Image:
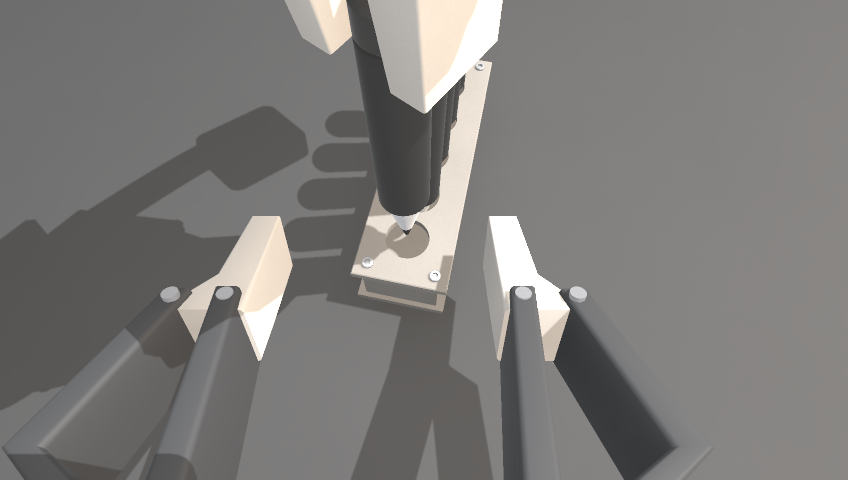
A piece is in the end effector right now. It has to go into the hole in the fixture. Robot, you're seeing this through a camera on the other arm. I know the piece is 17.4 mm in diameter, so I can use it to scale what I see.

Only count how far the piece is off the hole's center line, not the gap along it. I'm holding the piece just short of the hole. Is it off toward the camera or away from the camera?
It's off toward the camera.

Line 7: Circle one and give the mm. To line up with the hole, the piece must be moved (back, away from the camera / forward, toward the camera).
Back, away from the camera, 0.7 mm
